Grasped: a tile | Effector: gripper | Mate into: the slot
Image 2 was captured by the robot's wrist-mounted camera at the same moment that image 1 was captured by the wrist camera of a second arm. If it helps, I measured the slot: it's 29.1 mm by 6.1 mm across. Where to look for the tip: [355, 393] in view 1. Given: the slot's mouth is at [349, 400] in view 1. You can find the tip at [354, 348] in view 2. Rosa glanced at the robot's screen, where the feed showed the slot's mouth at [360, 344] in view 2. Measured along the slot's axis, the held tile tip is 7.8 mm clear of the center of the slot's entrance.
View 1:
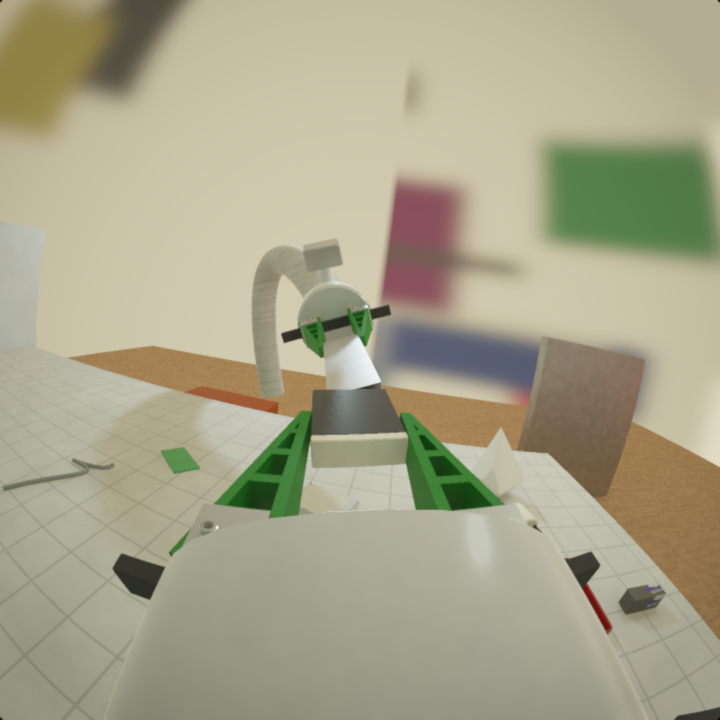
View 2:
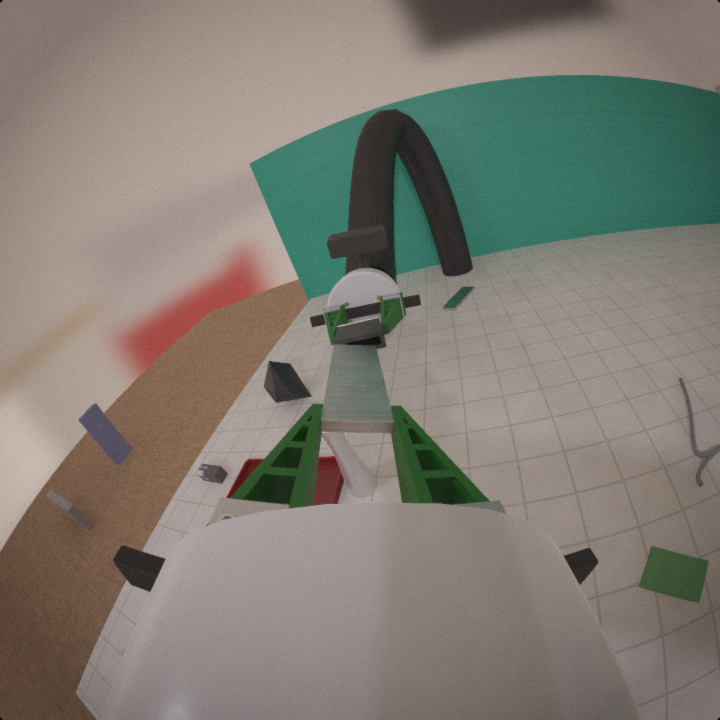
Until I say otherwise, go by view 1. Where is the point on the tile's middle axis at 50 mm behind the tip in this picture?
[346, 361]

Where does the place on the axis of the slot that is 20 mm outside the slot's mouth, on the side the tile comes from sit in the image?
[345, 384]

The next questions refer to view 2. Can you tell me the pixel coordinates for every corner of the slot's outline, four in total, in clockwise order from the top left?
[339, 344], [379, 335], [381, 344], [341, 352]

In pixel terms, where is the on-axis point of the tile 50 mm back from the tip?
[355, 377]

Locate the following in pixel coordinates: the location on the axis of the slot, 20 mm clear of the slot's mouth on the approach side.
[360, 353]

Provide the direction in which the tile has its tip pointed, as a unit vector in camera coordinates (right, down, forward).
[-0.03, -0.34, 0.94]

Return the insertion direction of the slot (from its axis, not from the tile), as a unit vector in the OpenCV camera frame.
[-0.02, -0.35, 0.94]

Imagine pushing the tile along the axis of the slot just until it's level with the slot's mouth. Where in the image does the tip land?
[354, 345]

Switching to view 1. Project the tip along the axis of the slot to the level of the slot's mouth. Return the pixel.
[357, 400]

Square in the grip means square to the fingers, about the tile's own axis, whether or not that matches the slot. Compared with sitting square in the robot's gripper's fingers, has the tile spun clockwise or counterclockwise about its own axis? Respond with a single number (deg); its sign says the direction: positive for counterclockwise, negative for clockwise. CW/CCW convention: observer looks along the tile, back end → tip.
0

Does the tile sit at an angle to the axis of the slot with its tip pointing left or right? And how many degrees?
right, 1°

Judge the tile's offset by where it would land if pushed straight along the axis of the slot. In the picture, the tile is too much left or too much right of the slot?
Too much right

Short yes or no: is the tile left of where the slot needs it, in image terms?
No

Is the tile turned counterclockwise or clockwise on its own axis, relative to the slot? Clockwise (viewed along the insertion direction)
clockwise
